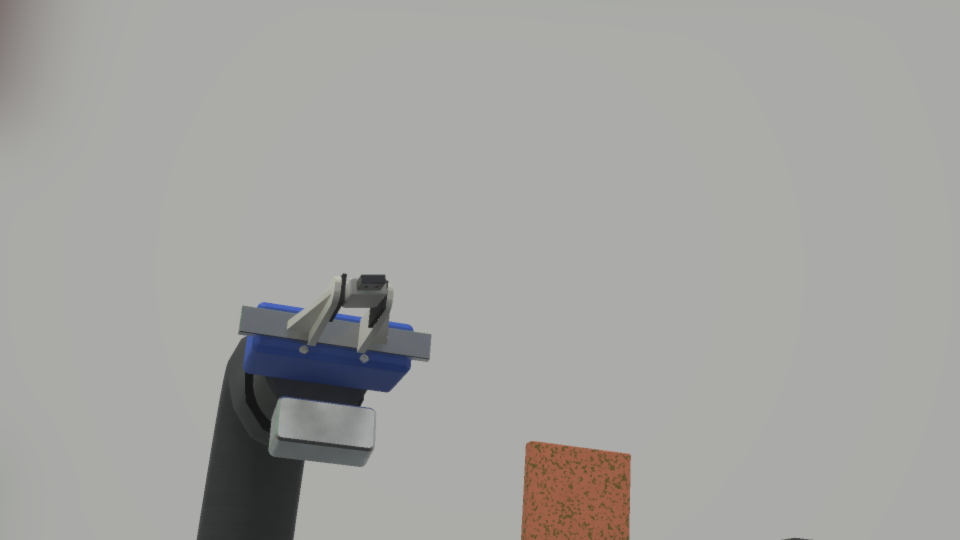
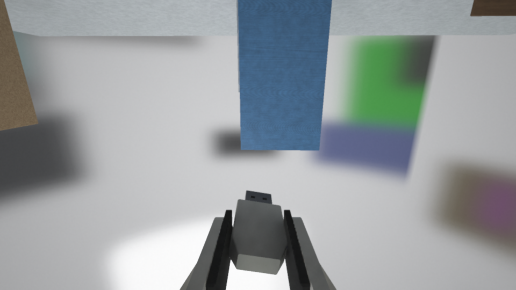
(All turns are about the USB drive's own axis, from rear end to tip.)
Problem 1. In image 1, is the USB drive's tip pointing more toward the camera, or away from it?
Toward
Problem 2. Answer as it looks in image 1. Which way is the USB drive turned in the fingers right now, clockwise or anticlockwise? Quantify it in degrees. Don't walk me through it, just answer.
Anticlockwise, 9.9°
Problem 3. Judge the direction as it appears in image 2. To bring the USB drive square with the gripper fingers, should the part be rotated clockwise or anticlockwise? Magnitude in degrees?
Anticlockwise, 9.9°
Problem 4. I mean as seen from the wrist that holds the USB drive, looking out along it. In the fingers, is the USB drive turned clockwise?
Yes
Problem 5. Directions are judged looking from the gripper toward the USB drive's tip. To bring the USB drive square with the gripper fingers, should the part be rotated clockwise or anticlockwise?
Anticlockwise
